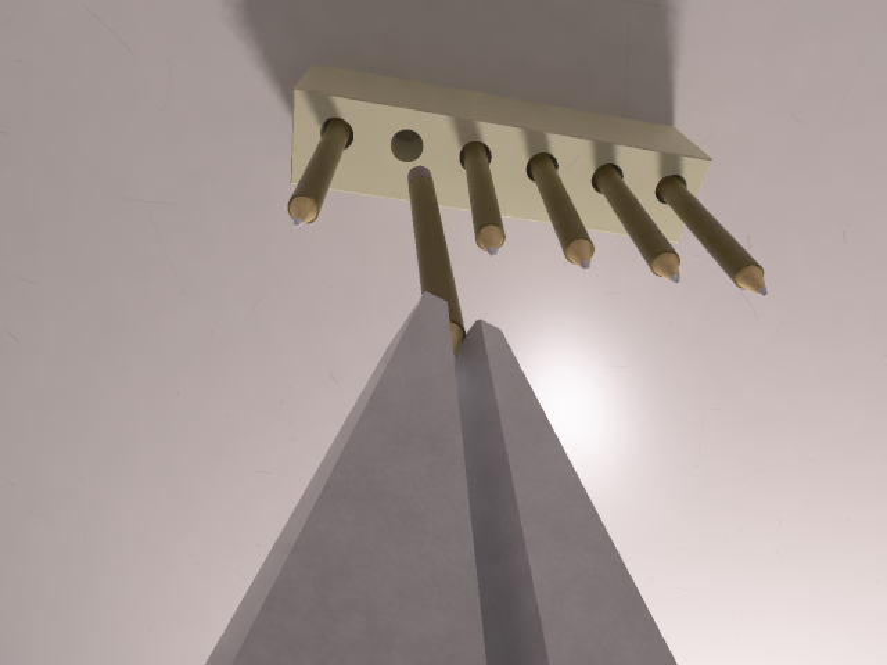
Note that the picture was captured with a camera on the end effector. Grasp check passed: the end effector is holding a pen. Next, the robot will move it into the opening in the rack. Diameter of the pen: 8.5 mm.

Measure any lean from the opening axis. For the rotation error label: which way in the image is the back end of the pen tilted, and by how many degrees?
Right, 4°

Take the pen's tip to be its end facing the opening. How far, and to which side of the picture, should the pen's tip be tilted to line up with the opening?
4° to the right

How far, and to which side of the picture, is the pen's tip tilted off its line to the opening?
4° to the left

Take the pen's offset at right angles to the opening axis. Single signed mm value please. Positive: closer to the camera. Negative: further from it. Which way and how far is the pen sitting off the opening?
-4

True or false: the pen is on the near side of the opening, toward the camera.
False

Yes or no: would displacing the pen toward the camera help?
Yes

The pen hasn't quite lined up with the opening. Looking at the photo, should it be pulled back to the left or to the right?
It should be pulled back to the left.

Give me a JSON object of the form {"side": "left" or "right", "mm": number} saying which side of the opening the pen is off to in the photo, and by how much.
{"side": "right", "mm": 5}

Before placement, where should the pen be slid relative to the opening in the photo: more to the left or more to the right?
It should be slid more to the left.
